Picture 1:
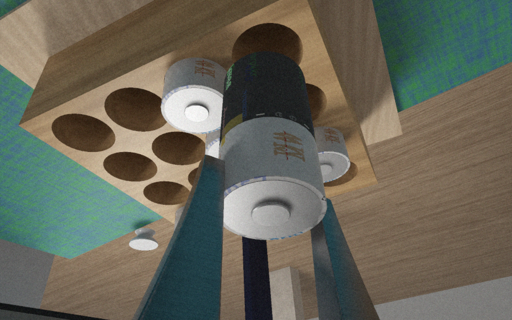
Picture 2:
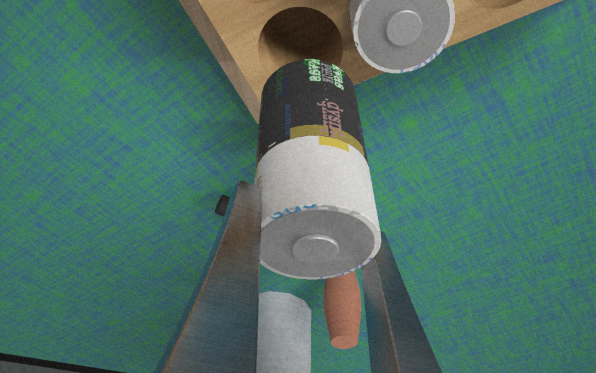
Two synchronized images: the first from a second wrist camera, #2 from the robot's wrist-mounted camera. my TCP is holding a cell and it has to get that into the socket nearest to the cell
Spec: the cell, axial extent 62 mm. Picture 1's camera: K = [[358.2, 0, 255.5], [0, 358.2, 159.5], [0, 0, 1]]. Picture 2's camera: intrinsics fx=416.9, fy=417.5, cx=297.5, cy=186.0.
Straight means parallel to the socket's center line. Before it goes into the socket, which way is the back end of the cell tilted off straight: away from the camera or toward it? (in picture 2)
The back end is tilted 6° away from the camera.

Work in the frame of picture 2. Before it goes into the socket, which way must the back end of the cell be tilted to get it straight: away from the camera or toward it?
The back end must be tilted 6° toward the camera.

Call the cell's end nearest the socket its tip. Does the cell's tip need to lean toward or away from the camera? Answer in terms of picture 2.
It needs to lean away from the camera.

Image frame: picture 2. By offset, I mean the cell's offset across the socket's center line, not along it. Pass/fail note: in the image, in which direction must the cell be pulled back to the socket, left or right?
Left

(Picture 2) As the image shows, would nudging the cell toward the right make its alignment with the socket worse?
Yes

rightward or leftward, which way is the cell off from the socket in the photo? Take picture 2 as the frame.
rightward

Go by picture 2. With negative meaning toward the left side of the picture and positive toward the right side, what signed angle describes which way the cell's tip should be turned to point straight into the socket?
+3°

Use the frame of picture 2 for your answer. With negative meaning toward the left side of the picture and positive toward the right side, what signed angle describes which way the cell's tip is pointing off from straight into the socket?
-3°

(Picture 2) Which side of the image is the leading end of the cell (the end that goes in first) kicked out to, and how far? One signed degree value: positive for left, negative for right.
3°

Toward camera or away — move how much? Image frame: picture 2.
5.7 mm toward the camera.

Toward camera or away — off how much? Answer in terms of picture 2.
5.7 mm away from the camera.
